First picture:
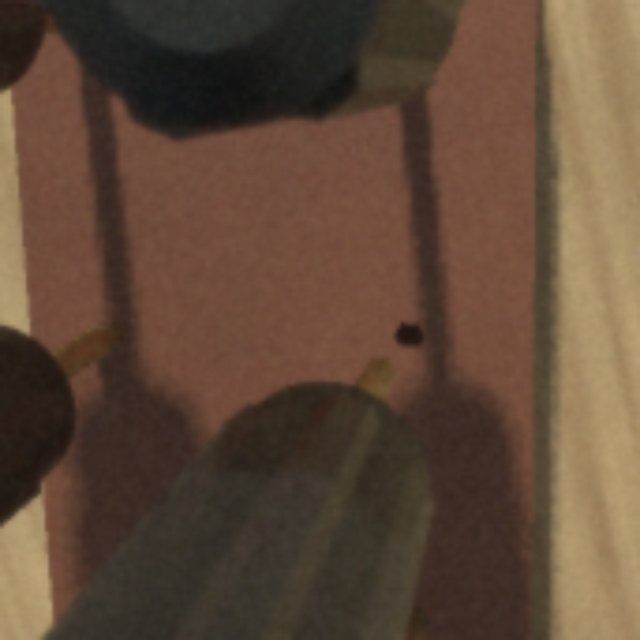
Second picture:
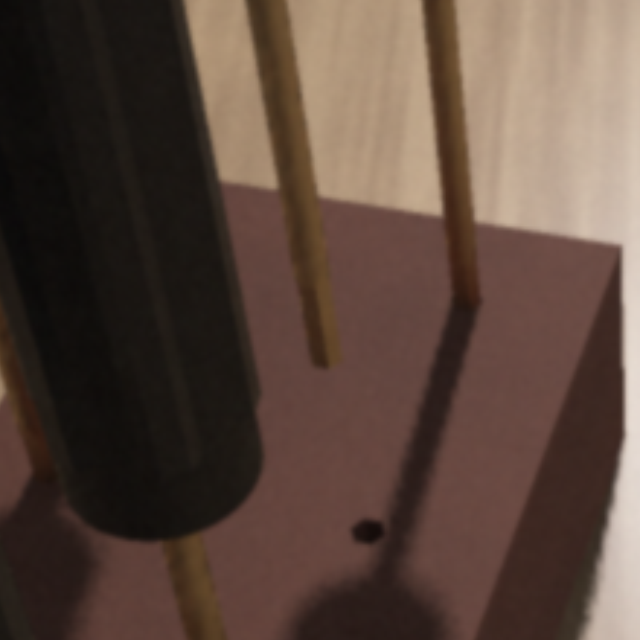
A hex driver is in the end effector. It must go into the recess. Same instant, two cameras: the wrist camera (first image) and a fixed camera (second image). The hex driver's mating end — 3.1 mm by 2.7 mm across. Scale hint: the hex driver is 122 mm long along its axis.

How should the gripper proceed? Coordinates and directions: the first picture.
Shift the hex driver 1 mm right. Then guide it straight in.
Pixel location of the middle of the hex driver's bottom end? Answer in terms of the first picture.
(379, 370)
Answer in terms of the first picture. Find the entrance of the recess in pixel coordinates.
(409, 336)
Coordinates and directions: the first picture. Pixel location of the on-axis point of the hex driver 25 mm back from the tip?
(355, 421)
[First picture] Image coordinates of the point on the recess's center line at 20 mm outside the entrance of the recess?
(395, 366)
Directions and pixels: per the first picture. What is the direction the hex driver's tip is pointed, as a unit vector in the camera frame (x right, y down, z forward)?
[0.02, -0.31, 0.95]
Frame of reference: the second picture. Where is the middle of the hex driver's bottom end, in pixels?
(326, 359)
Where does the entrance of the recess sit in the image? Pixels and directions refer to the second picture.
(367, 531)
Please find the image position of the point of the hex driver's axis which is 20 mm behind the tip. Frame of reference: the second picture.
(296, 182)
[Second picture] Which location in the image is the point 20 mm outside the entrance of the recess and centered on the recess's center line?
(344, 382)
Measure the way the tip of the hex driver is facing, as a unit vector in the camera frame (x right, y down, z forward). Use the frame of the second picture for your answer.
[0.03, 0.63, 0.78]
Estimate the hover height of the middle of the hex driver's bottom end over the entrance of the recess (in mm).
23
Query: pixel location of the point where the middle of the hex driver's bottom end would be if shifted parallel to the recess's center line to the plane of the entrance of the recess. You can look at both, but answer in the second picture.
(354, 529)
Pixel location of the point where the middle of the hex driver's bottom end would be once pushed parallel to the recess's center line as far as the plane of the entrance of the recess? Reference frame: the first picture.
(397, 337)
